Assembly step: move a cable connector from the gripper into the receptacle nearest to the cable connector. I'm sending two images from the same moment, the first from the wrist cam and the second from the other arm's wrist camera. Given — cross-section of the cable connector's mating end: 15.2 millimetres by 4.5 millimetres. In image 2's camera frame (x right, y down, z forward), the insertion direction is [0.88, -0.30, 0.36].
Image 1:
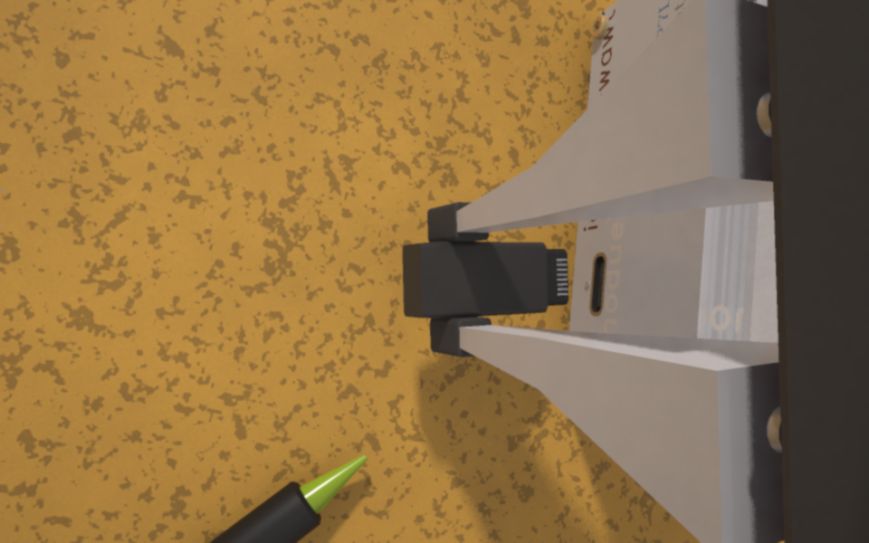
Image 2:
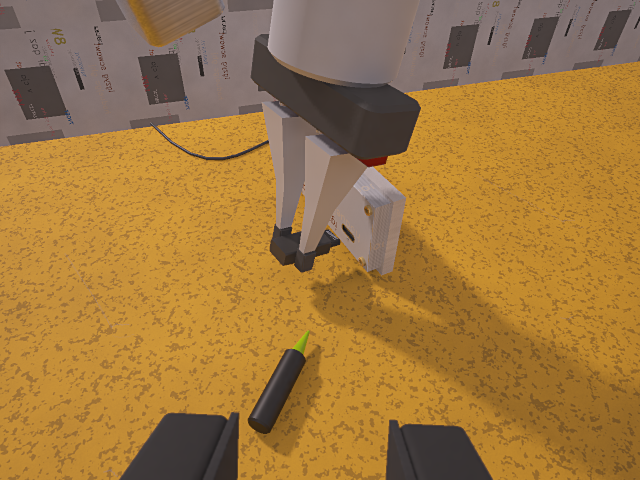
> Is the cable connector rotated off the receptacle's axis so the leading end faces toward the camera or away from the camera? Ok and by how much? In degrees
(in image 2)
away, 14°
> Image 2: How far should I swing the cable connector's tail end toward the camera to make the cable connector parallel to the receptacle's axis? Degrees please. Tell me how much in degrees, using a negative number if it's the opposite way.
-14
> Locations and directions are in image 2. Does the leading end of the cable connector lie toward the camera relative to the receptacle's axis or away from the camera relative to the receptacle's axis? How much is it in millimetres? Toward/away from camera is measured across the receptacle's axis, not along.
away, 0.6 mm
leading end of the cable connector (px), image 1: (563, 277)
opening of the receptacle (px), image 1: (598, 284)
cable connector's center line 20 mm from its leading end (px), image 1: (502, 278)
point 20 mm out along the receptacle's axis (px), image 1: (532, 276)
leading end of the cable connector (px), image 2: (333, 237)
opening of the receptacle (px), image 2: (348, 232)
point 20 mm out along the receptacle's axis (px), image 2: (322, 241)
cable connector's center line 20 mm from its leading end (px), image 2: (310, 243)
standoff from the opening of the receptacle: 10.8 mm
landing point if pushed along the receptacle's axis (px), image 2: (347, 232)
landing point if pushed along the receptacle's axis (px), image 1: (598, 281)
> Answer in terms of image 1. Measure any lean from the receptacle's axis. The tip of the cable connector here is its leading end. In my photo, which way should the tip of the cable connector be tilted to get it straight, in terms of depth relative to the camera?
Toward the camera
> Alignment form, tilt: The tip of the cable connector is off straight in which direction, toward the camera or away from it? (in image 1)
The tip is off straight by 13° away from the camera.
